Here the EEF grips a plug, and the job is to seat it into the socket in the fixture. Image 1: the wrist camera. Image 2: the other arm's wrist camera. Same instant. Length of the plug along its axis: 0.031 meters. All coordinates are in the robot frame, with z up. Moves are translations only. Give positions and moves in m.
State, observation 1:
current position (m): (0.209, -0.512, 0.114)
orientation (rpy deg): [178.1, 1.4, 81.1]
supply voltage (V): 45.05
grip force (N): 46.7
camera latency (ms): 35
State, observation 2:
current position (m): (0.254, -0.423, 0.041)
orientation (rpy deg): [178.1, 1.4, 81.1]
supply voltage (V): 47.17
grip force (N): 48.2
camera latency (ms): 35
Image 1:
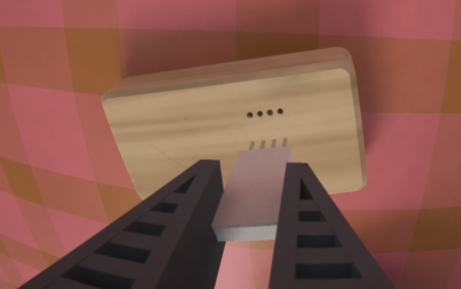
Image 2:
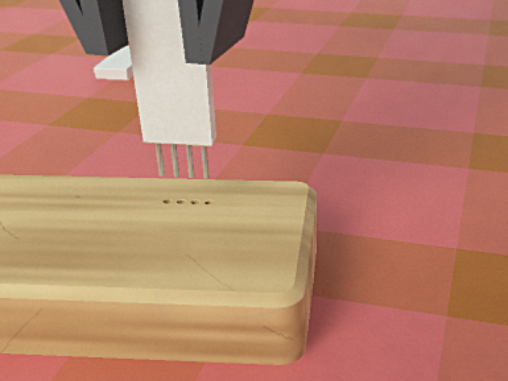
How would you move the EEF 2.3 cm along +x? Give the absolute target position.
(0.277, -0.423, 0.041)
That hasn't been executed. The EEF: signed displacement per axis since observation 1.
(0.045, 0.089, -0.073)
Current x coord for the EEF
0.254
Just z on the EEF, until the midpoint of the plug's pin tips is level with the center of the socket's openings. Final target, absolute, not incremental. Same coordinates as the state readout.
(0.254, -0.423, 0.034)
